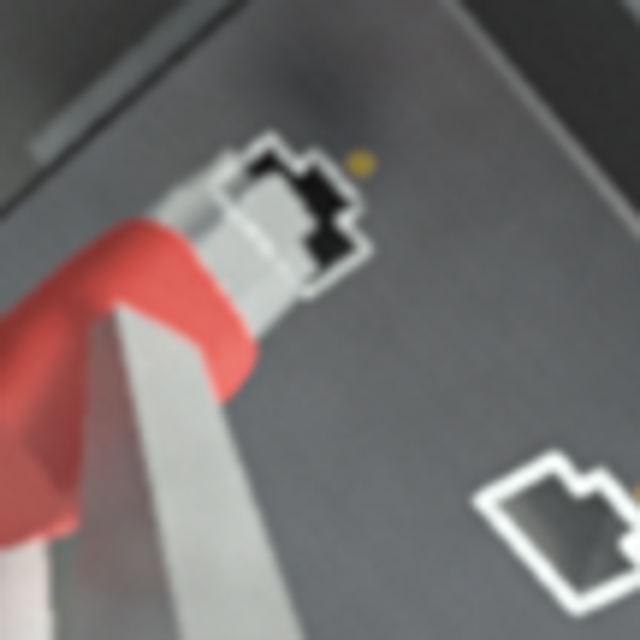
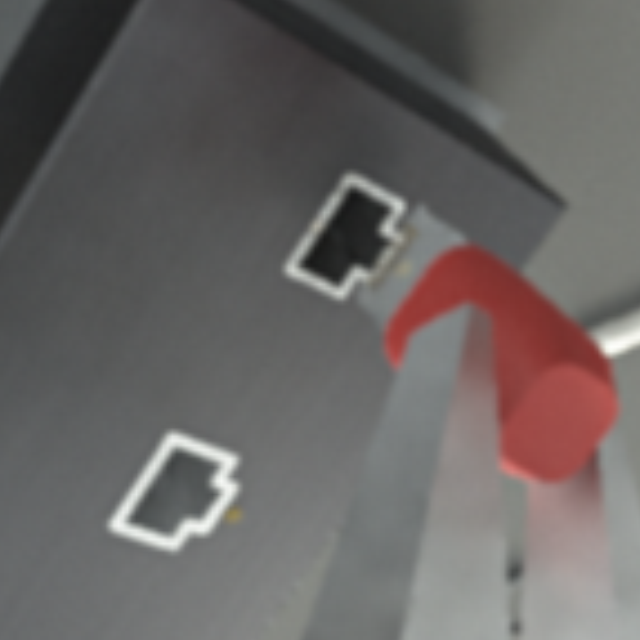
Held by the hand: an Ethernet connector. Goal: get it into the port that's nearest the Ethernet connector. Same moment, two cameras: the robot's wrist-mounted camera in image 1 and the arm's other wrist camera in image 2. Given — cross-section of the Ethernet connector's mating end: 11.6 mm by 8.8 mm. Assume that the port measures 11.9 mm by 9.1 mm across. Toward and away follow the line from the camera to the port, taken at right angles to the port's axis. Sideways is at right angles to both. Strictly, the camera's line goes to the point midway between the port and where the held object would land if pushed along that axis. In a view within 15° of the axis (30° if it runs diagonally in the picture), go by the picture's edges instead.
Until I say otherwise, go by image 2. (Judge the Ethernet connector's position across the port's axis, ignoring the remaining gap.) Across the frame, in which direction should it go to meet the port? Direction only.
left
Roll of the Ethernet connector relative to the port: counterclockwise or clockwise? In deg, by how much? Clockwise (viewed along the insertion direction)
3.6° clockwise
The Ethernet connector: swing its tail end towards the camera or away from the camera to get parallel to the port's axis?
Away
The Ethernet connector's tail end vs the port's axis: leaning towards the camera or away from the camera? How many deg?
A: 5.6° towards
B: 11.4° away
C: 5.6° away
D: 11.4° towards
A
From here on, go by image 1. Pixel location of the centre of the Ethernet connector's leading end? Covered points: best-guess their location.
(247, 227)
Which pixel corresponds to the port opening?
(289, 217)
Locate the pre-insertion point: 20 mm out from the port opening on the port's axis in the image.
(202, 330)
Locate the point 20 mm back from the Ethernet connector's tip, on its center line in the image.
(124, 345)
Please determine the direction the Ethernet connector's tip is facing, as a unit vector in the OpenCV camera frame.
[0.51, -0.52, 0.69]
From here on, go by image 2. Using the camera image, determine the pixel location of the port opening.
(345, 237)
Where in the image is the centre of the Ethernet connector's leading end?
(408, 265)
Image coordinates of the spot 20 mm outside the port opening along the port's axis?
(409, 322)
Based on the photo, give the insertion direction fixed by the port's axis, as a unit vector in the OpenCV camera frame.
[-0.41, -0.53, 0.74]
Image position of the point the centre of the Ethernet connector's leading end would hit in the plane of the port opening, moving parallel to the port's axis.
(377, 226)
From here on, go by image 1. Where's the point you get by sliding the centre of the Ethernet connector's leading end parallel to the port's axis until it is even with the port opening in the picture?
(288, 175)
